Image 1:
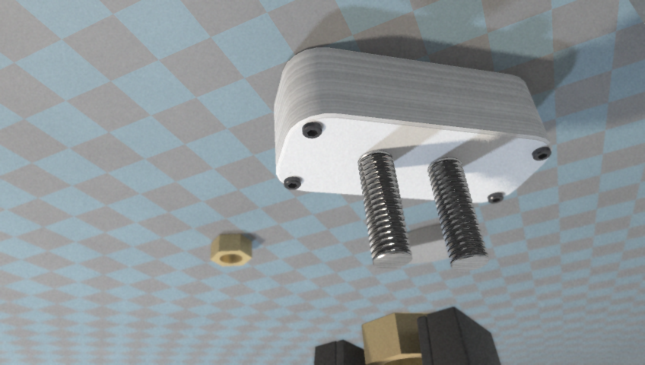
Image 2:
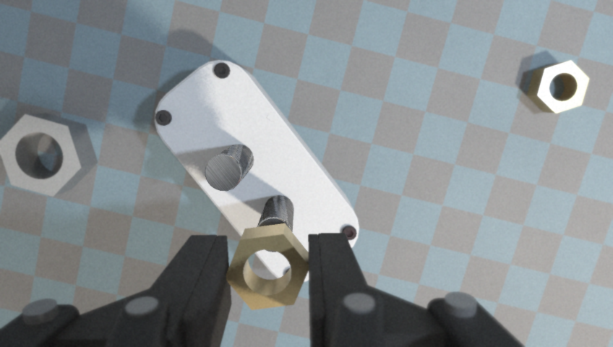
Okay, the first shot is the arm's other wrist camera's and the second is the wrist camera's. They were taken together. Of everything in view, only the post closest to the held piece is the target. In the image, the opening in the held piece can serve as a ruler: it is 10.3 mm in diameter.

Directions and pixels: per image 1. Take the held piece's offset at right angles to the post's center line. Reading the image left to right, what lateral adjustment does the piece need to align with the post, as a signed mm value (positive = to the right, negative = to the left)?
+1 mm

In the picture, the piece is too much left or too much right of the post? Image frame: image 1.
Too much left

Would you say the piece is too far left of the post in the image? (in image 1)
Yes

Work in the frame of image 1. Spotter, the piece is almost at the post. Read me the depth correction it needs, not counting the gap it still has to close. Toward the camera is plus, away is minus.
-1 mm
